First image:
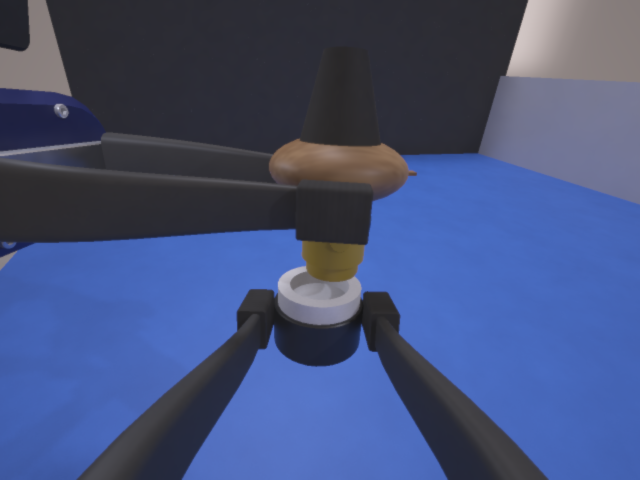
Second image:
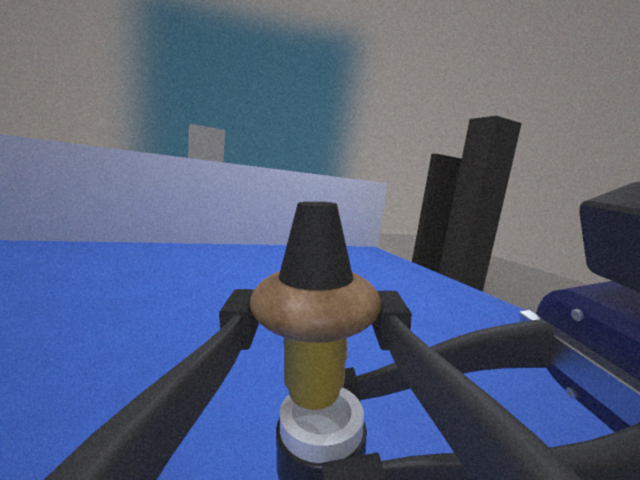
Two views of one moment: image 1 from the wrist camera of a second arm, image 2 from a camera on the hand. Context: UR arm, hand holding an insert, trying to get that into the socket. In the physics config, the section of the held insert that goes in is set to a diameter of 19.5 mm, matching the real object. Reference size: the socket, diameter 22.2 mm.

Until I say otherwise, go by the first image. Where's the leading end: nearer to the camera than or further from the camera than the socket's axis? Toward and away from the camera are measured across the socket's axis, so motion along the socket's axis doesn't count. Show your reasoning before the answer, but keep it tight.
The first image: leading end at (331, 269), socket at (319, 283)
The second image: leading end at (314, 391), socket at (321, 410)
Let g be the gap along the axis, d the offset away from the first image's camera, and s the offset to the right in the first image
s ≈ 4.1 mm
In the first image it looks 5.5 mm out along the axis: 0.87 g + 0.49 d - 0.01 s = 5.5
In the second image it looks -3.0 mm across the axis (right is positive): -1.0 d - 0.06 s = -3.0
Solving: g = 4.8 mm, d = 2.8 mm
=> further
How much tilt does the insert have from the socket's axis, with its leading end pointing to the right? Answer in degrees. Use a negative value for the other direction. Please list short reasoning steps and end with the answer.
Leading end at (331, 269)
50 mm back along its center line: (340, 129)
If it were straight, that would be at (340, 129)
The difference has a component of 0.0 px to the left
At about 3.14 px/mm, that's 0.0 / 3.14 = 0.0 mm
Its back end leans asin(0.0 / 50) = 0° that way
=> 0
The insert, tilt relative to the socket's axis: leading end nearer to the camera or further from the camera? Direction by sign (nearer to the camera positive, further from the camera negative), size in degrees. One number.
0
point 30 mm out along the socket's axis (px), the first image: (323, 206)
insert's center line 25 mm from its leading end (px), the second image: (315, 332)
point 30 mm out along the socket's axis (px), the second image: (323, 337)
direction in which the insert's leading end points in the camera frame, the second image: [-0.02, 0.98, 0.22]
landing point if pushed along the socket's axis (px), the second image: (313, 402)
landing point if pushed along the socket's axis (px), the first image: (330, 280)
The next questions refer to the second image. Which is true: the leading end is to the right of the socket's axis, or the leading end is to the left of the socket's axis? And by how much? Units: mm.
3.0 mm left
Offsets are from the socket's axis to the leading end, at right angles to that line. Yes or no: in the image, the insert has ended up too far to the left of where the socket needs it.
Yes
